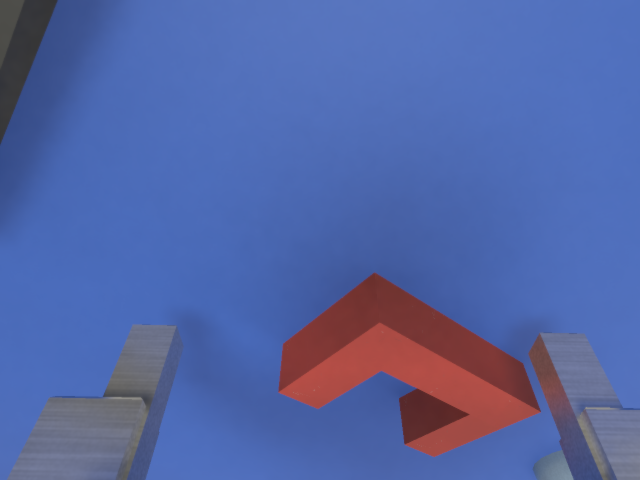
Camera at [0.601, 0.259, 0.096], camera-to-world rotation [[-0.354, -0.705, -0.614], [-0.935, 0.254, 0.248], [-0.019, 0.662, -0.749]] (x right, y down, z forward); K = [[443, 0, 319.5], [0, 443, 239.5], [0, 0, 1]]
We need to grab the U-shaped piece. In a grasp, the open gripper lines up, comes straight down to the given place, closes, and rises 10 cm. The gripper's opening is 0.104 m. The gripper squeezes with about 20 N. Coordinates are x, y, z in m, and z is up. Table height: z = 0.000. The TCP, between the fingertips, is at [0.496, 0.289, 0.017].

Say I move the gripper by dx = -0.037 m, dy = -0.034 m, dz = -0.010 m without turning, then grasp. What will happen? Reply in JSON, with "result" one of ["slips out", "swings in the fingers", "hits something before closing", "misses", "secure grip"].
{"result": "hits something before closing"}
